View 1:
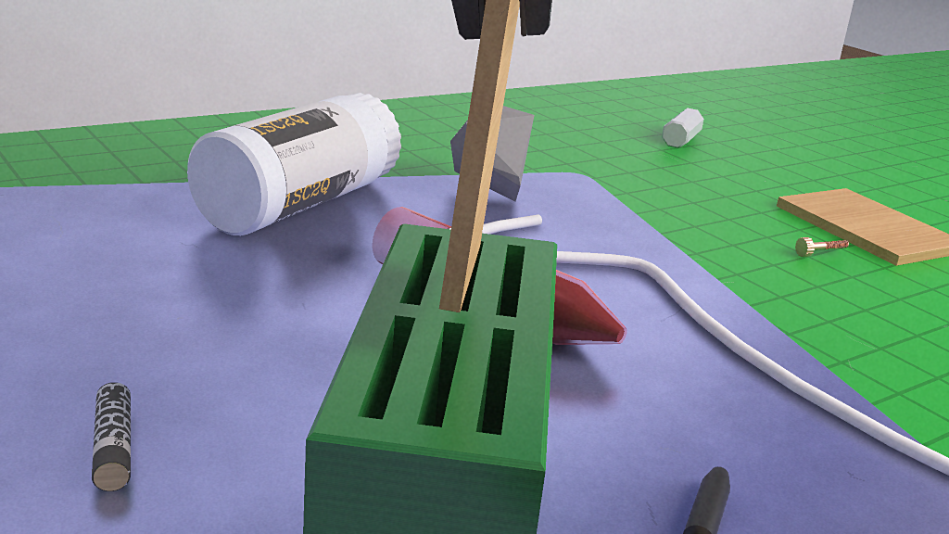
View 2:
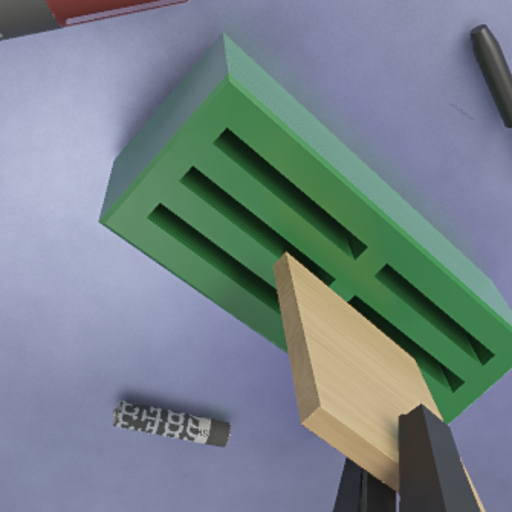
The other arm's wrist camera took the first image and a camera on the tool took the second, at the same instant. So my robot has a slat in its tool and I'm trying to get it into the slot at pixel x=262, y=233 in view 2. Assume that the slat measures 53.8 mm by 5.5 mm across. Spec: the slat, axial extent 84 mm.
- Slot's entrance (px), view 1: (467, 272)
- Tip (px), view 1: (461, 275)
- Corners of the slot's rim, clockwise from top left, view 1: (466, 239), (483, 241), (468, 311), (447, 308)
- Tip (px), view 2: (347, 314)
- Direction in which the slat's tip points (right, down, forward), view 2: [-0.21, -0.47, 0.86]
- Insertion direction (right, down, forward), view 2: [-0.21, -0.54, 0.82]
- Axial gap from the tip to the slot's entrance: 0.0134 m
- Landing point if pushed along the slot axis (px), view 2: (340, 293)
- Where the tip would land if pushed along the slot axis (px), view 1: (457, 317)

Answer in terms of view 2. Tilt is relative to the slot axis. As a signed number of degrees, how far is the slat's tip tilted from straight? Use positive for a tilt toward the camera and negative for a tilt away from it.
-4.8°

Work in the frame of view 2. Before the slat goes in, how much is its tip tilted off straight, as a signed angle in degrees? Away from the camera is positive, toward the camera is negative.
+4.8°

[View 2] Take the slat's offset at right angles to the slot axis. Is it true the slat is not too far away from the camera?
No

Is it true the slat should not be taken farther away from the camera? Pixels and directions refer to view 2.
Yes

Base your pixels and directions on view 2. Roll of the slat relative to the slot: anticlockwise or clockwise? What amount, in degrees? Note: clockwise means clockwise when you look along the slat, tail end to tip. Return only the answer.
Clockwise, 0.9°

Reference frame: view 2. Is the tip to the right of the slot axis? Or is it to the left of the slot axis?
Right

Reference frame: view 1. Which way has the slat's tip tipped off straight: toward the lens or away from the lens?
Toward the lens, by 3.4°.

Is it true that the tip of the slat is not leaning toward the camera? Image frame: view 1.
No
